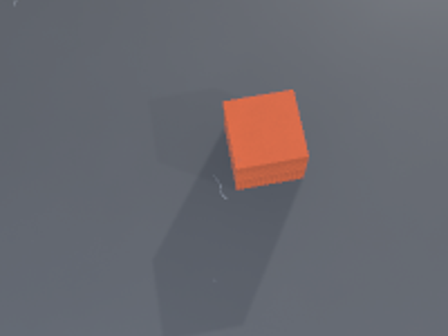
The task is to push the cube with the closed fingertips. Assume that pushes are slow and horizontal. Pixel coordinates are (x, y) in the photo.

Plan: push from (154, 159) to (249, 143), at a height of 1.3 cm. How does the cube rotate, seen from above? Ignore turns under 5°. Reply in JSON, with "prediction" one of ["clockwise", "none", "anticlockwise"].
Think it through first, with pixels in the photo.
In the photo, it goes mostly right.
The center of mass is at (264, 140).
The push's line passes through the center of mass.
Pushing right, through the center of mass, slides it with almost no turn.
Answer: {"prediction": "none"}
